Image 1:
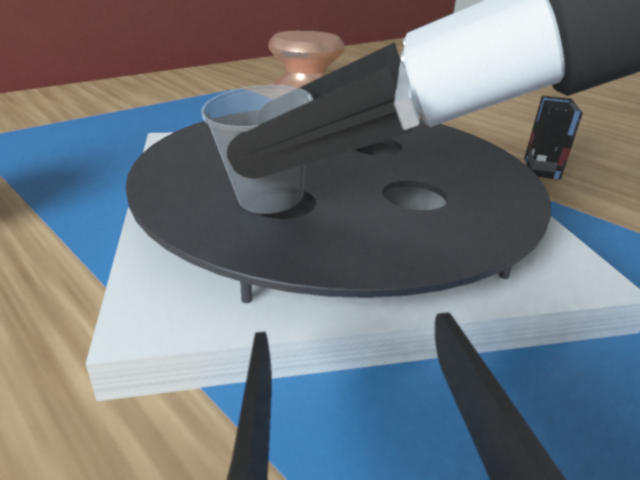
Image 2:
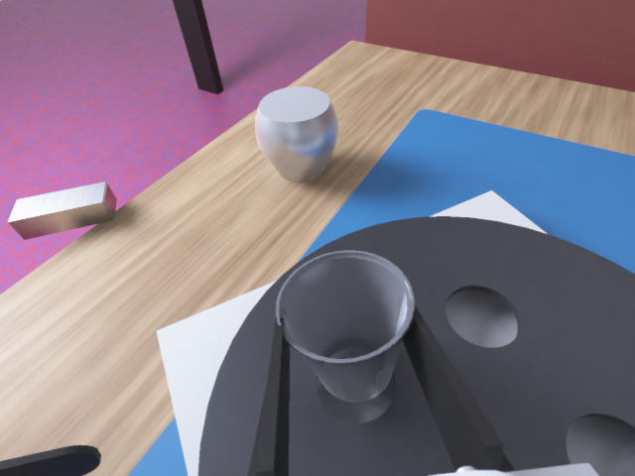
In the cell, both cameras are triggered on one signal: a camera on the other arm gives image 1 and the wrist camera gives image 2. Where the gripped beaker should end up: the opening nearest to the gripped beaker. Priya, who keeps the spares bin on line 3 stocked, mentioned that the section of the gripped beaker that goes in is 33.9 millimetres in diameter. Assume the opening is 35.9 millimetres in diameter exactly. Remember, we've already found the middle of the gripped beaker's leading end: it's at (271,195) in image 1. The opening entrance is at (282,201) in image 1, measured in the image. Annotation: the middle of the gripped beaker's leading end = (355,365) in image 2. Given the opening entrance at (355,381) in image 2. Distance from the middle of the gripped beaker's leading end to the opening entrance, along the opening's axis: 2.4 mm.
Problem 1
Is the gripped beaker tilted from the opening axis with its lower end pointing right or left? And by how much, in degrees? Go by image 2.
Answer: right, 7 degrees

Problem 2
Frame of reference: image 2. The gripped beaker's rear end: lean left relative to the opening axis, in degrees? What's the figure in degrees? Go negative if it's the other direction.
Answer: 7
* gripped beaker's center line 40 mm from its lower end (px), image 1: (260,123)
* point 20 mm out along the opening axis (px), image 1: (282,166)

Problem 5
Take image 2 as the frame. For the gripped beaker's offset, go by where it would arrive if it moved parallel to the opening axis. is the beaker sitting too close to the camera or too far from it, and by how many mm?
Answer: too far from the camera, 6.2 mm

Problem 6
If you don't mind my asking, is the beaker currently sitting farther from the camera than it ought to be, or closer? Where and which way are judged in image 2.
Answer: farther
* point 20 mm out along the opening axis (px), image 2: (356,362)
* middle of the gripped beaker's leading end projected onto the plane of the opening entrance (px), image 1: (271,199)
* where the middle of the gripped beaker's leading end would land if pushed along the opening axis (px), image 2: (355,367)

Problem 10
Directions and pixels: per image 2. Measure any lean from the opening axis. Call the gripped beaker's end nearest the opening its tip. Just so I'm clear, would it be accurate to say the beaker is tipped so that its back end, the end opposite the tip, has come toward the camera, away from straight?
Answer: No

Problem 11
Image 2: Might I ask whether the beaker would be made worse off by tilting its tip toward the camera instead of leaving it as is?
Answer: Yes

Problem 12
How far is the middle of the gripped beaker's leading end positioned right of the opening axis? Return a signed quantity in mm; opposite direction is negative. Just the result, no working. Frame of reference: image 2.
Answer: -0.3
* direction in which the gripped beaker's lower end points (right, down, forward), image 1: [0.07, 0.80, 0.59]
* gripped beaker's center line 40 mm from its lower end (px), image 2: (346,314)

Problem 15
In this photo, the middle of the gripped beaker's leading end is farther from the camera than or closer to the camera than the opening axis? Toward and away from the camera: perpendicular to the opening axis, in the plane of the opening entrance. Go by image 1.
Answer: farther

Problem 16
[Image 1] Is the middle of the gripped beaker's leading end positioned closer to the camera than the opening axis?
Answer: no
